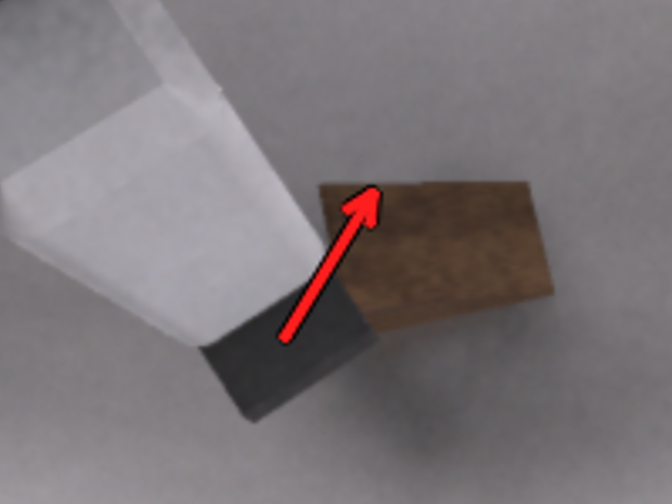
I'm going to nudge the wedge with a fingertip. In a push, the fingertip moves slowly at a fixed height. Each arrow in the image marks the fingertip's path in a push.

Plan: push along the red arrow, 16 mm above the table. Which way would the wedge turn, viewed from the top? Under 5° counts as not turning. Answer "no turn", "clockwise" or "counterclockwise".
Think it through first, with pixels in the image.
The push goes from [285, 337] to [373, 193].
In the image, it goes mostly up.
The center of mass is at [417, 253]. Projected to the push's height, it's at [414, 244].
The push's line passes left of the center of mass.
Pushing up, left of the center of mass, turns it clockwise.
Answer: clockwise
